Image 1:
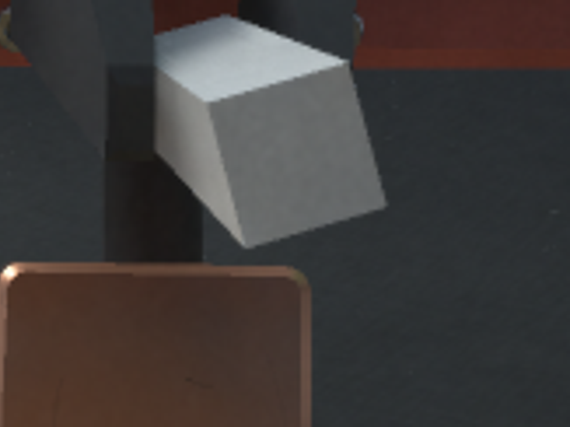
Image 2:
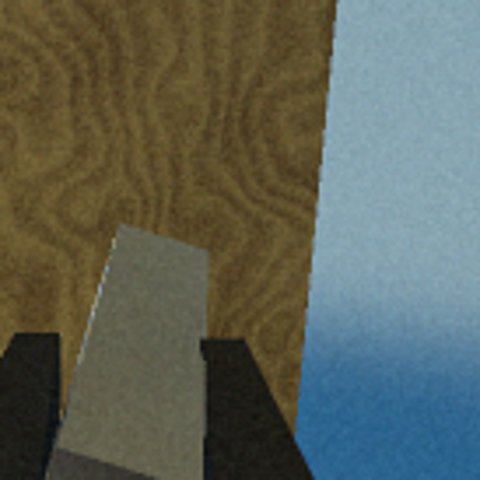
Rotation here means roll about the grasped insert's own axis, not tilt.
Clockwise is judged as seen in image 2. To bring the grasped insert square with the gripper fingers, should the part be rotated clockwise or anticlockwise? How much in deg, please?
anticlockwise, 16°
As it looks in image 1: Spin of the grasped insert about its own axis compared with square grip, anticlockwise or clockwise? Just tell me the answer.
anticlockwise
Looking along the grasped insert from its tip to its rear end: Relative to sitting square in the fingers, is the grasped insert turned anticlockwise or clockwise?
anticlockwise
